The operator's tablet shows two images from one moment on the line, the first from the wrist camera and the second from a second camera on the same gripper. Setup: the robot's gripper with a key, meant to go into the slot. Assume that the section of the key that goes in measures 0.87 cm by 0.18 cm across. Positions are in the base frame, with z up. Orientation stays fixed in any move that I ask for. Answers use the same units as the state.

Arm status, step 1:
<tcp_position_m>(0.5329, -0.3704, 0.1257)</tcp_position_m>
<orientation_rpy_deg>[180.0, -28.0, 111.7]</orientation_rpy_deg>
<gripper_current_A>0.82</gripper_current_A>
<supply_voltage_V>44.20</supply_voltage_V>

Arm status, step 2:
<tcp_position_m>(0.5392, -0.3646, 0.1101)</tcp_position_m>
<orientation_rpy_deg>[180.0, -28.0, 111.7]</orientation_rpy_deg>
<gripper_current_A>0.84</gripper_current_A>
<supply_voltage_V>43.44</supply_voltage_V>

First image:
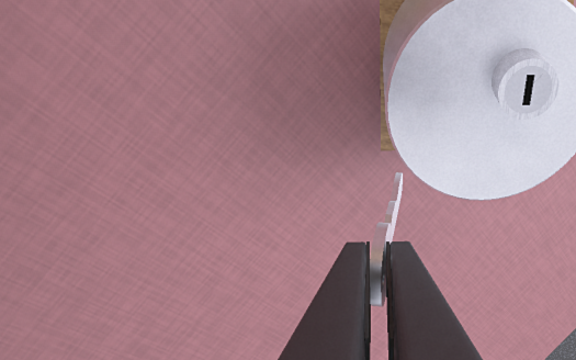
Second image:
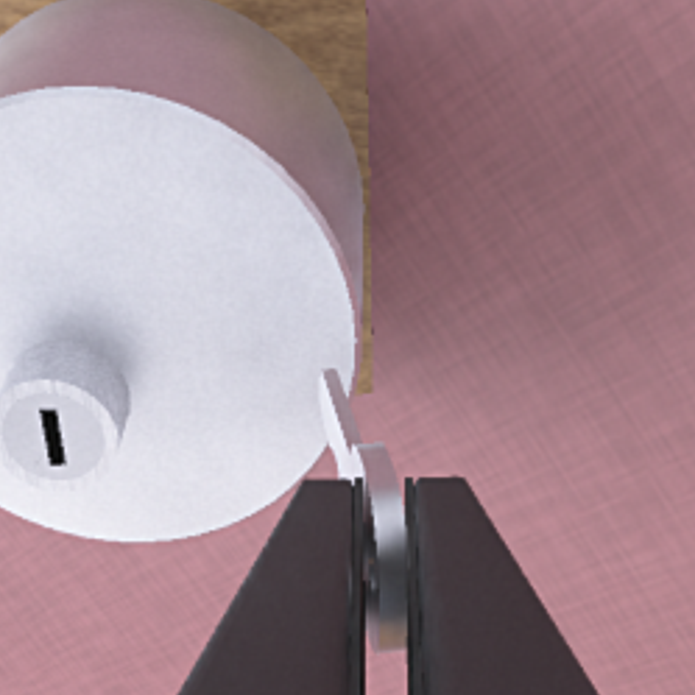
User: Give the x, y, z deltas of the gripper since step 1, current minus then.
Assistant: (0.0063, 0.0058, -0.0156)
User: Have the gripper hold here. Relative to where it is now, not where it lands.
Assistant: (0.0000, 0.0000, 0.0000)
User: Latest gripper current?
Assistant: 0.84 A
